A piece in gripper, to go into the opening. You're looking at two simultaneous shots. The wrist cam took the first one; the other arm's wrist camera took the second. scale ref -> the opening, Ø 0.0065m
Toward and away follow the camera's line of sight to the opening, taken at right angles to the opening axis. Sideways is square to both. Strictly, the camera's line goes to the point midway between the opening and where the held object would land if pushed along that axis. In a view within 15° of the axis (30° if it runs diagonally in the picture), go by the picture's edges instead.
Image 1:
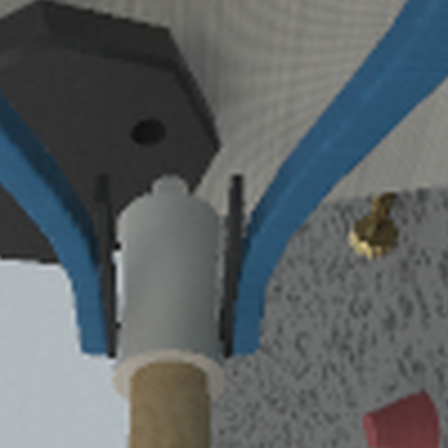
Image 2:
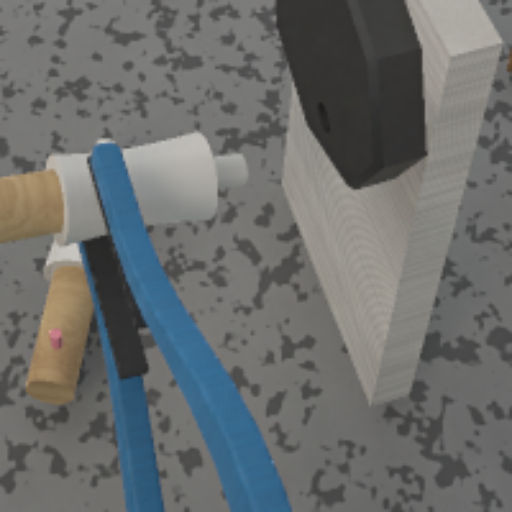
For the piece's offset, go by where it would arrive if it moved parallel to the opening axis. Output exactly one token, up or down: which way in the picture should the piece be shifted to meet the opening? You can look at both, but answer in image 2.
up
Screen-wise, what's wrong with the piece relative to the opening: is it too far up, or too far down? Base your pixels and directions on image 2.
It's too far down on the screen.
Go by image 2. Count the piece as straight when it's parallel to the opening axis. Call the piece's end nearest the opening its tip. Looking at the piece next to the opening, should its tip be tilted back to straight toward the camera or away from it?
Its tip should be tilted back toward the camera.
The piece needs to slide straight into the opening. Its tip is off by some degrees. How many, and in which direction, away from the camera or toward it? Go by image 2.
9 degrees, away from the camera.
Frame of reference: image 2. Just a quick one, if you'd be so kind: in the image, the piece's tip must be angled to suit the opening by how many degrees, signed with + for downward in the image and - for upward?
-5°
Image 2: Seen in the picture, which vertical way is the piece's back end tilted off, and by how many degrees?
Up, 5°
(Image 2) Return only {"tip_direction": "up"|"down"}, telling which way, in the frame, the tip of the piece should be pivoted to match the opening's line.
{"tip_direction": "up"}
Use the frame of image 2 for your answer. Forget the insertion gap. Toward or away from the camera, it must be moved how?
Away from the camera
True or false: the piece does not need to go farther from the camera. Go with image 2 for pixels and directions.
False
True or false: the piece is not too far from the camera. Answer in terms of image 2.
True
